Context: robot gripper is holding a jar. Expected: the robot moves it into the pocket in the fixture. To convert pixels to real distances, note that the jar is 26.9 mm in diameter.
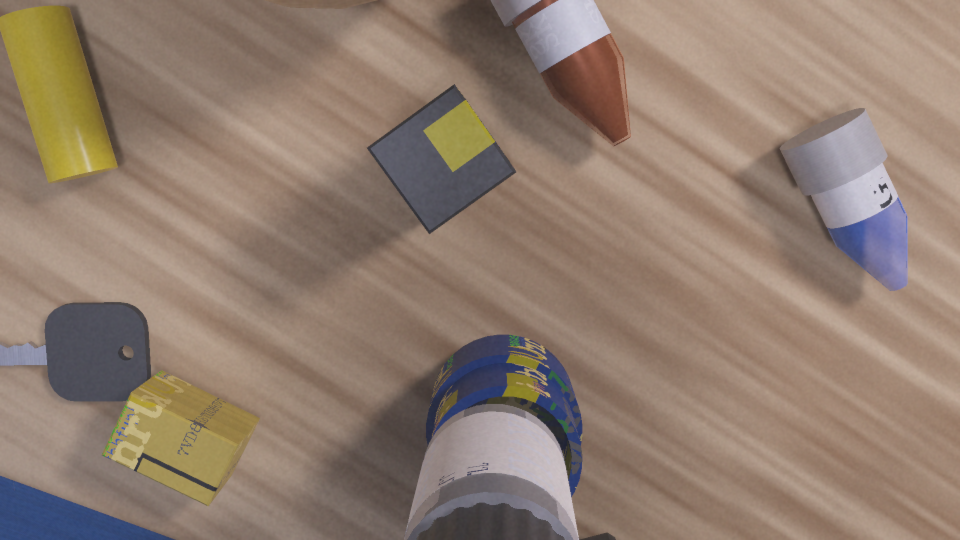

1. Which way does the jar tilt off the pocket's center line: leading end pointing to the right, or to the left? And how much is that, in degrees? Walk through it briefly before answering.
Leading end at x=494, y=469
20 mm back along its center line: x=492, y=511
If it were straight, that would be at x=494, y=511
The difference has a component of 1.6 px to the left
At about 5.9 px/mm, that's 1.6 / 5.9 = 0.3 mm
Its back end leans asin(0.3 / 20) = 1° that way, so its leading end points to the right
Answer: Right, 1°

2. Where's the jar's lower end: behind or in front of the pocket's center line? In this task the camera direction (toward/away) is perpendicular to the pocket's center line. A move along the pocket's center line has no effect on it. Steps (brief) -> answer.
Leading end at x=494, y=469, pocket at x=505, y=460
Gap along the axis ≈ 26.3 mm
Pushed straight in, it lands at x=493, y=426
Its miss has a component of 34.8 px toward the viewer
Scale that way ≈ 4.39 px/mm
Offset = 34.8 / 4.39 = 7.9 mm
Answer: In front
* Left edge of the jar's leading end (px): x=434, y=470
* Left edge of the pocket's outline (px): x=439, y=462
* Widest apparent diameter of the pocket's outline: 132 px
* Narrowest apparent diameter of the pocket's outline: 126 px
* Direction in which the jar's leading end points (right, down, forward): [0.01, -0.14, 0.99]
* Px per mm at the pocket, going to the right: 4.6
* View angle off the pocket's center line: 20°
